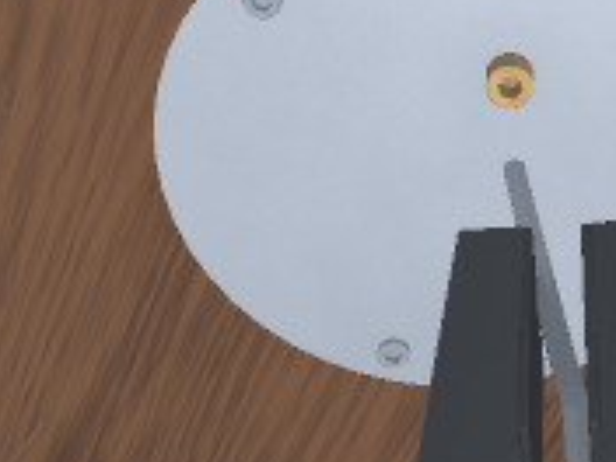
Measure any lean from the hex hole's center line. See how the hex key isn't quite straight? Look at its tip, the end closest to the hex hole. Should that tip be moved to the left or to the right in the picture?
Right
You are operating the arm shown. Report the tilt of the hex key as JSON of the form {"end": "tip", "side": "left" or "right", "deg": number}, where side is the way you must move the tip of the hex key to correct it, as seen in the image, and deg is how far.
{"end": "tip", "side": "right", "deg": 8}
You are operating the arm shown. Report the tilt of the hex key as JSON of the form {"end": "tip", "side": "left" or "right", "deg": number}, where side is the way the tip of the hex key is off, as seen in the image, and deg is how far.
{"end": "tip", "side": "left", "deg": 8}
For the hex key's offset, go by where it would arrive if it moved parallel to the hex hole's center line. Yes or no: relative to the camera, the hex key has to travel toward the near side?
Yes
